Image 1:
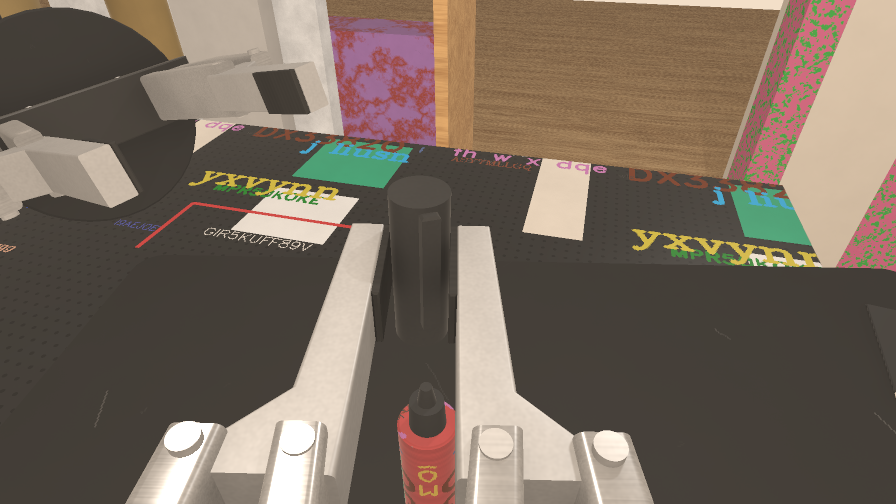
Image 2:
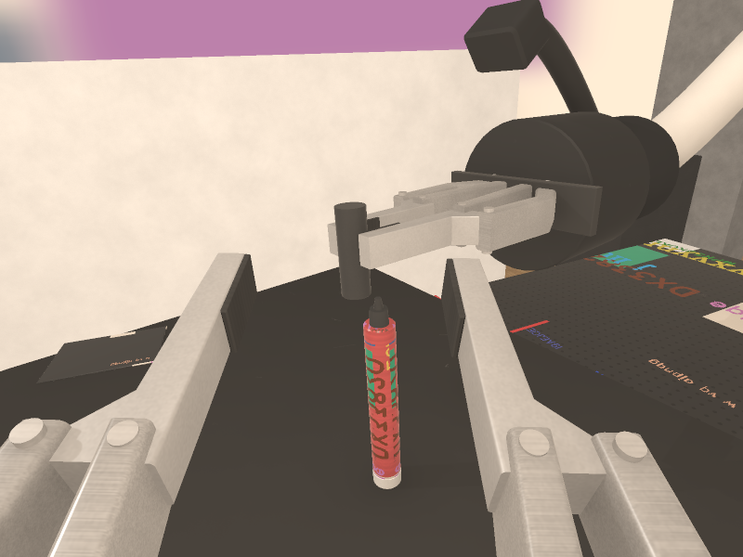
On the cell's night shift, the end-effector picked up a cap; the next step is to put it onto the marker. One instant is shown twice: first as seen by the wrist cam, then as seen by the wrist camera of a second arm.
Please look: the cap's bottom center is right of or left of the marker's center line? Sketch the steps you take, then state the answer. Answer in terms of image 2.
Bottom at (356, 293), marker at (377, 297)
Gap along the axis ≈ 6.7 mm
Pushed straight on, it lands at (357, 307)
Its miss has a component of 21.1 px left
Scale that way ≈ 2.21 px/mm
Offset = 21.1 / 2.21 = 9.5 mm
=> left
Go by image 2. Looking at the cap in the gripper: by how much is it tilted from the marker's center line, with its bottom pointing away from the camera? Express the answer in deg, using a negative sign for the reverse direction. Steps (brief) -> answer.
If it were straight, the cap would be seen about 65° from end-on
It's seen about 66° from end-on
Its back end leans 66 - 65 = 1° farther from the camera, so its bottom points closer to the camera
=> -1
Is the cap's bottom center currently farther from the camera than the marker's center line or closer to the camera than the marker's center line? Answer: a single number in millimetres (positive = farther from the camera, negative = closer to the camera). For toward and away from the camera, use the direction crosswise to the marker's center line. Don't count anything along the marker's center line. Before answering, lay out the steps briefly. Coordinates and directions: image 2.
Image 2: bottom at (356, 293), marker at (377, 297)
Image 1: bottom at (422, 327), marker at (425, 386)
Let g be the gap along the axis, d the offset away from image 2's camera, and s the offset to the right in image 2
s ≈ -9.6 mm
In image 2 it looks 2.2 mm out along the axis: 0.9 g + 0.44 d + 0.01 s = 2.2
In image 1 it looks 14.2 mm out along the axis: 0.63 g - 0.5 d - 0.59 s = 14.2
Solving: g = 6.7 mm, d = -8.6 mm
=> -8.6
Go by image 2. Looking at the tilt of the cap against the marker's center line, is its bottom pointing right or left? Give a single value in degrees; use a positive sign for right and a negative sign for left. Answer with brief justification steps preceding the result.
Bottom at (356, 293)
30 mm back along its center line: (351, 227)
If it were straight, that would be at (351, 228)
The difference has a component of 0.1 px left
At about 2.43 px/mm, that's 0.1 / 2.43 = 0.0 mm
Its back end leans asin(0.0 / 30) = 0° that way
=> 0
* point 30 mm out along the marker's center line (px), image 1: (421, 290)
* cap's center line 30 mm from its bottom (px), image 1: (420, 228)
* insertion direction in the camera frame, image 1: [0.01, 0.80, 0.60]
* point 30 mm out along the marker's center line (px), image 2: (374, 235)
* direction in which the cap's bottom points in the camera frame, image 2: [0.06, 0.93, 0.37]
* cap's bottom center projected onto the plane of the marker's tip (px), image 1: (422, 346)
